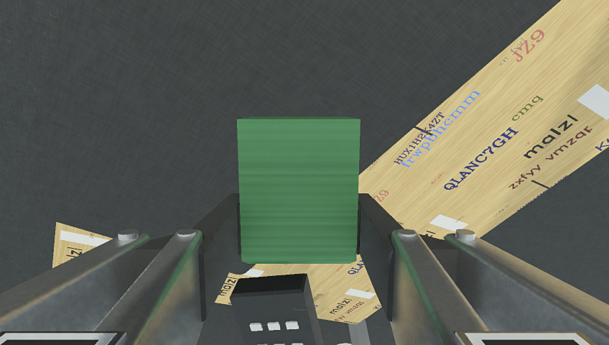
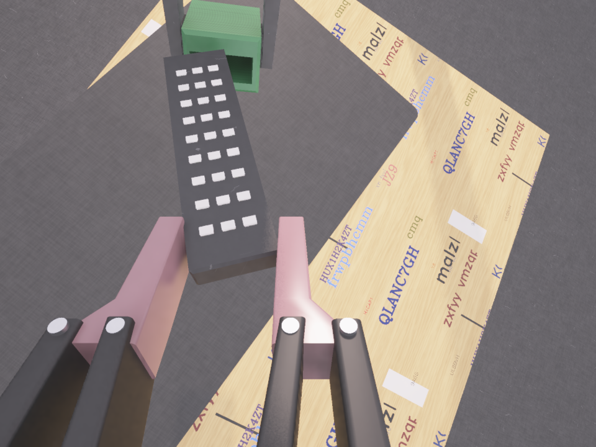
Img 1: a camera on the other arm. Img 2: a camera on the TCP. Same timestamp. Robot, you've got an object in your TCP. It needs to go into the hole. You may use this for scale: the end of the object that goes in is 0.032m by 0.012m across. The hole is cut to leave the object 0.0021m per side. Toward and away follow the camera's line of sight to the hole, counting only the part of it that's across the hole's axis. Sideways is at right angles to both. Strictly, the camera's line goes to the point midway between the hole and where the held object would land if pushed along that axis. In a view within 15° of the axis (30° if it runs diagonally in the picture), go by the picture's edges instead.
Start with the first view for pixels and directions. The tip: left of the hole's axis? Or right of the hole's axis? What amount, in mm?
13.3 mm left
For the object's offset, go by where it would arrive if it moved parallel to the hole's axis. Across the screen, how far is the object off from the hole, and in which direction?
13.3 mm to the left
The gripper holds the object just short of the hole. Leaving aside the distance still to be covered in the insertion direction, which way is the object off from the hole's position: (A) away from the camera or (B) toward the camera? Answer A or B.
B
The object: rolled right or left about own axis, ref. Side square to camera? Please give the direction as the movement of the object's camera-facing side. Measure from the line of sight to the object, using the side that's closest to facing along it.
left
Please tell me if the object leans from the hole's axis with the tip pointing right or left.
left
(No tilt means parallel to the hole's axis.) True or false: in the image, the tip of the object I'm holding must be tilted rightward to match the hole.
True
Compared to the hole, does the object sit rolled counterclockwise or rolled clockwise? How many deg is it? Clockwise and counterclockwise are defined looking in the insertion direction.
9° counterclockwise
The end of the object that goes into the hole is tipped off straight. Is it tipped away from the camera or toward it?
toward
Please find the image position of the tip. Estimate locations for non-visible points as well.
(268, 283)
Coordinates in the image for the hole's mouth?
(298, 246)
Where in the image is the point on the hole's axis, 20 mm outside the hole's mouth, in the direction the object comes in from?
(298, 288)
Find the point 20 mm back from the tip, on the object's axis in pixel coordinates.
(278, 320)
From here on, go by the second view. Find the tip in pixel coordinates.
(196, 62)
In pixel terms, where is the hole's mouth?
(221, 68)
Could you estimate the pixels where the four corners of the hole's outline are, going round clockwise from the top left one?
(189, 51), (253, 57), (251, 84), (191, 78)
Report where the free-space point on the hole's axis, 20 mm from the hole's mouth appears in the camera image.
(220, 83)
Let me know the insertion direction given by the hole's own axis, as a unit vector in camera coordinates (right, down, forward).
[-0.10, -0.73, 0.68]
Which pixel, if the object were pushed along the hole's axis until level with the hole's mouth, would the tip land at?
(198, 52)
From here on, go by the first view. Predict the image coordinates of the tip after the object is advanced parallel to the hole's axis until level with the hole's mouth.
(267, 253)
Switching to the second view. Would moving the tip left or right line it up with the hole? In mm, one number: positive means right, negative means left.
+14.2
